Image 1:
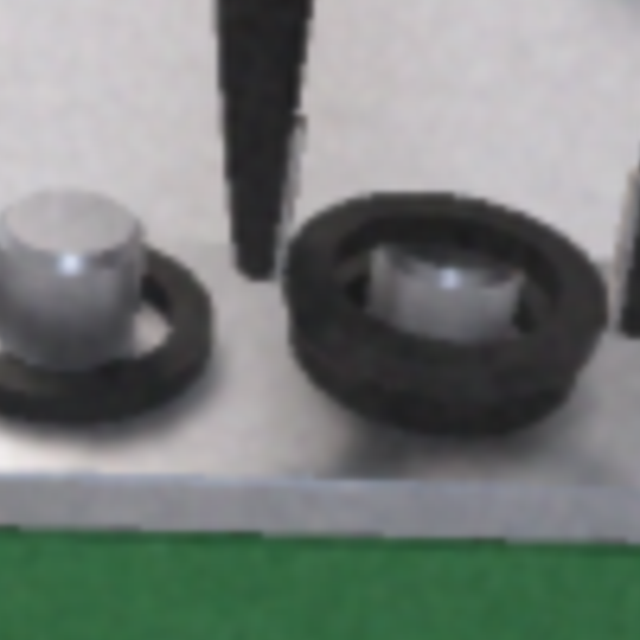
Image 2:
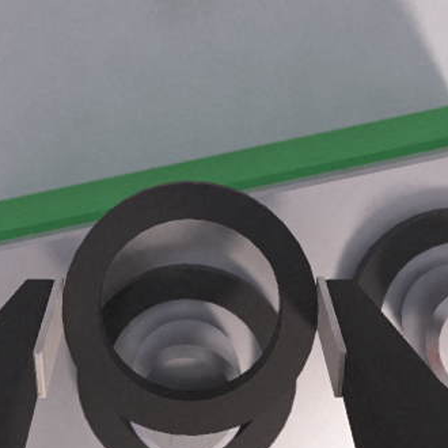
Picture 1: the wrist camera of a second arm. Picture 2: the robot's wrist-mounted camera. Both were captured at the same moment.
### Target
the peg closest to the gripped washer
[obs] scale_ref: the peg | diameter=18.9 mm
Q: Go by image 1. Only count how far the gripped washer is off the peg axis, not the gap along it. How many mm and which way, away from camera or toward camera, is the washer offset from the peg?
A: 16.6 mm toward the camera.

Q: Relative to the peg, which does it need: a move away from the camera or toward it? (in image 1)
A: away
